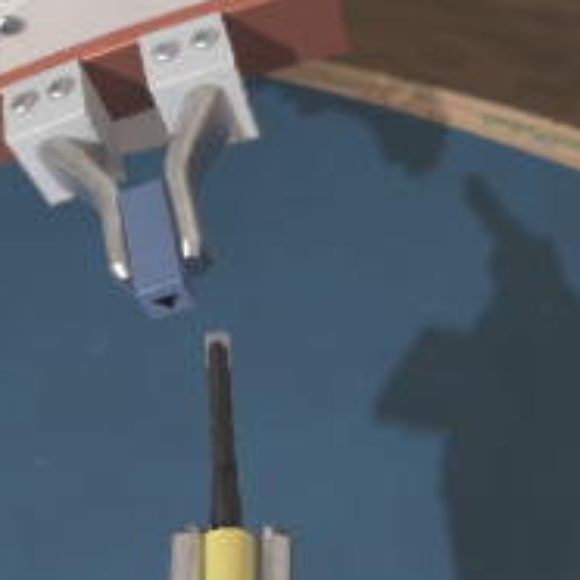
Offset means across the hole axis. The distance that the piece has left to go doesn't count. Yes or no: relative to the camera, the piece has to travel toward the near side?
No
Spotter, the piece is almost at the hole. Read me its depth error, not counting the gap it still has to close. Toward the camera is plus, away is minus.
+3 mm
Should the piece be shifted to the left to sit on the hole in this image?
Yes
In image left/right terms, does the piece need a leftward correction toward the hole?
Yes
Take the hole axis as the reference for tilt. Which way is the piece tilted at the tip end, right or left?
Right
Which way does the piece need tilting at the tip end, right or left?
Left
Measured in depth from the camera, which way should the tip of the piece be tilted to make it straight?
Toward the camera
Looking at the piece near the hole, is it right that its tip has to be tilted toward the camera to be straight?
Yes
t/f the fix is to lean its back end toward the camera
false
